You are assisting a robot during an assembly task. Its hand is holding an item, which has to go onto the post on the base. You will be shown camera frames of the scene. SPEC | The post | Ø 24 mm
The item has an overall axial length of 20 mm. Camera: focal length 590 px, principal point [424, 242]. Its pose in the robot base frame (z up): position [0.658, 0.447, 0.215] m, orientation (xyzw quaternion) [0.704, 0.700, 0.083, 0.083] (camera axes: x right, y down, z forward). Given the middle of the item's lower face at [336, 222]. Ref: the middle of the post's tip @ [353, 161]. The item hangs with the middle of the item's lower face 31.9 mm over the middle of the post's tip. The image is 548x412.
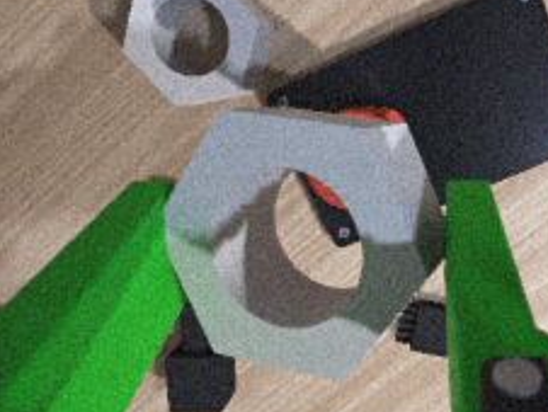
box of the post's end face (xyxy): [306, 113, 400, 207]
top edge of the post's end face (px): [351, 113]
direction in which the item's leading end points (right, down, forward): [0.24, -0.23, 0.94]
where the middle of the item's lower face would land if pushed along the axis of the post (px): [356, 195]
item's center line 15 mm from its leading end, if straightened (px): [322, 242]
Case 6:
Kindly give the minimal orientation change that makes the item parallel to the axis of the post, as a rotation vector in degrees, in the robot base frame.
[-14, 0, 0]
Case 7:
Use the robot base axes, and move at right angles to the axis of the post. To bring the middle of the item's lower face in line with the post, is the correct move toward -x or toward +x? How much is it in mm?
-x, 7.9 mm
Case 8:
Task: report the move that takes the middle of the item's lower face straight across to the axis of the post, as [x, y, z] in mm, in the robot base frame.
[-7.9, -0.5, 0.0]
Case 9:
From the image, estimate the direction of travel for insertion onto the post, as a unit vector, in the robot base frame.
[0.00, 0.00, -1.00]
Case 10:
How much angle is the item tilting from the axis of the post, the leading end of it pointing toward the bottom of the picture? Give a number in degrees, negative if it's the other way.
0
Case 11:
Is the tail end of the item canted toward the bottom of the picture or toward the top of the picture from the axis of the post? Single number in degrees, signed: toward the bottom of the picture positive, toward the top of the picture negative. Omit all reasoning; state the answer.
0
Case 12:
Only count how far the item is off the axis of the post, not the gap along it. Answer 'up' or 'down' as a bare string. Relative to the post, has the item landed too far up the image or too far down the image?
down
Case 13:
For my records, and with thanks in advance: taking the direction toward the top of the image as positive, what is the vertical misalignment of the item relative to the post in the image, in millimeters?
-7.9 mm
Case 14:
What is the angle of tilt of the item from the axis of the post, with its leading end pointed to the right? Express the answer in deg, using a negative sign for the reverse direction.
14
